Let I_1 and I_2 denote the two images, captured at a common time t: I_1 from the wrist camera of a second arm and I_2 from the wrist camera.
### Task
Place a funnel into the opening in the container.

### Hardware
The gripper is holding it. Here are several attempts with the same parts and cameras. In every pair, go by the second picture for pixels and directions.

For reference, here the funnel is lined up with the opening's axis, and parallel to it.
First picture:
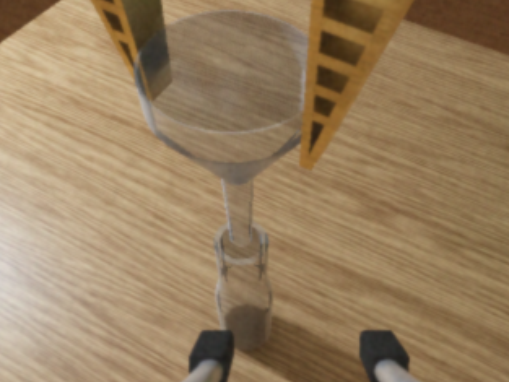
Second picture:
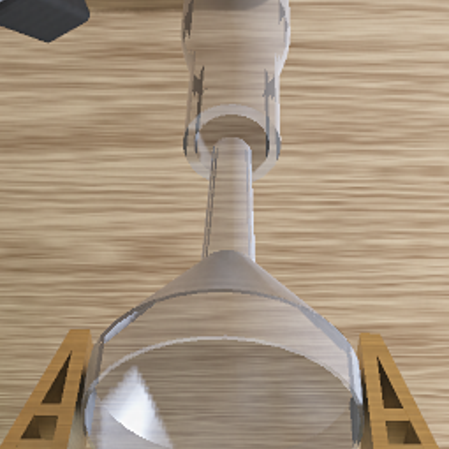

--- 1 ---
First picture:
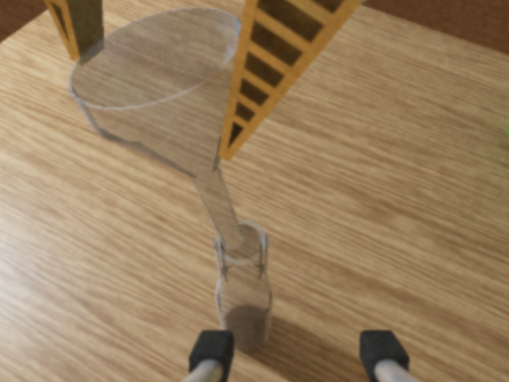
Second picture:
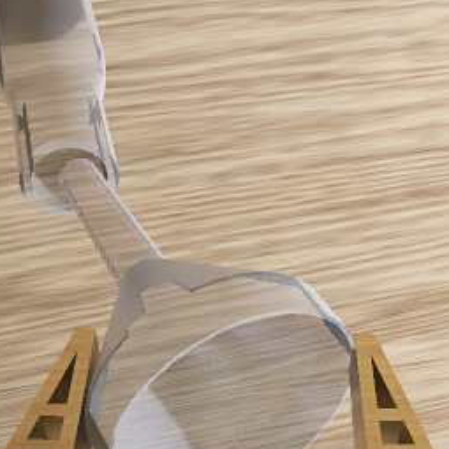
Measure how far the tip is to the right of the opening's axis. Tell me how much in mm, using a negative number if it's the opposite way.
1.9
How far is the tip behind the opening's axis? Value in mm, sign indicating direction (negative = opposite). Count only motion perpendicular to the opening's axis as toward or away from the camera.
-3.1
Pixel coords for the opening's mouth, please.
(69, 180)
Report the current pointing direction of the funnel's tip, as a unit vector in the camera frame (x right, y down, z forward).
[-0.47, -0.67, 0.57]
